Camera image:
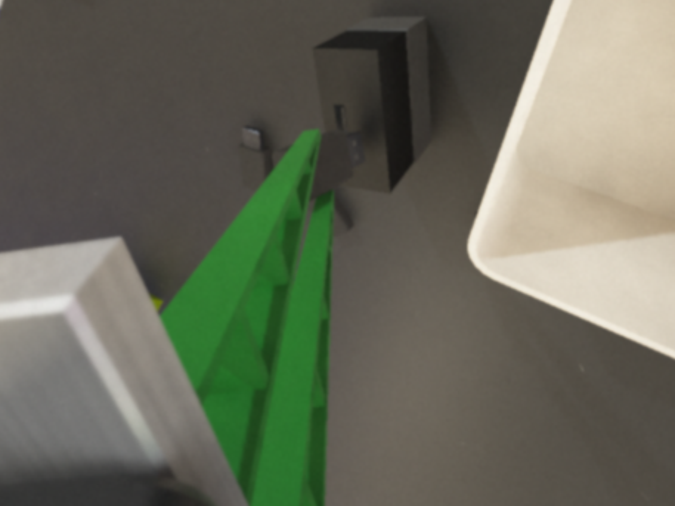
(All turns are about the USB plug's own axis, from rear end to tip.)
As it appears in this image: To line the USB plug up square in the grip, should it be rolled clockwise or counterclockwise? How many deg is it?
clockwise, 7.5°
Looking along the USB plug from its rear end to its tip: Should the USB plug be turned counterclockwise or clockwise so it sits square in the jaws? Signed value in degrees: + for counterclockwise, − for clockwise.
-7.5
